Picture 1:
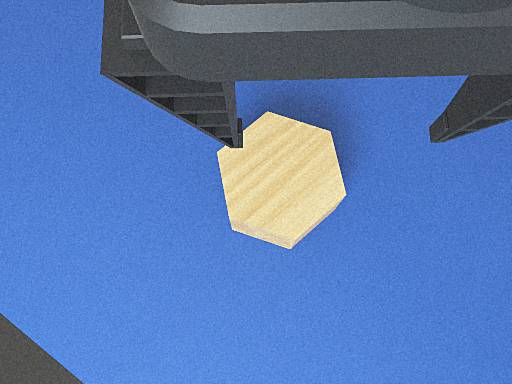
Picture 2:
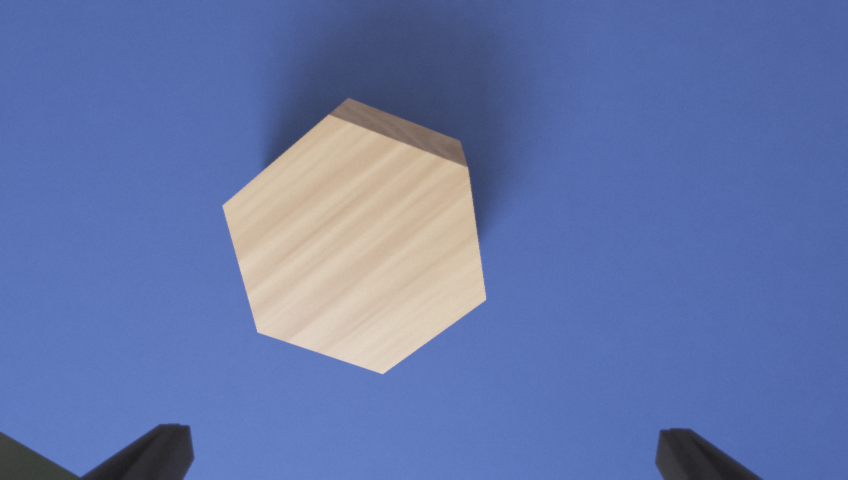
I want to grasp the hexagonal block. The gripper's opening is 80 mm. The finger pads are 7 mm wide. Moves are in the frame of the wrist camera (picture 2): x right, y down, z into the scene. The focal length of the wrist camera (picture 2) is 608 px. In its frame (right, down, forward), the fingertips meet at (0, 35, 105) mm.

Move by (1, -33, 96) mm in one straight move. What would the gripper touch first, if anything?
The hexagonal block

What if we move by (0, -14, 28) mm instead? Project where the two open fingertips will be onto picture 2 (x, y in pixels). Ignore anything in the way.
(241, 335) and (607, 338)
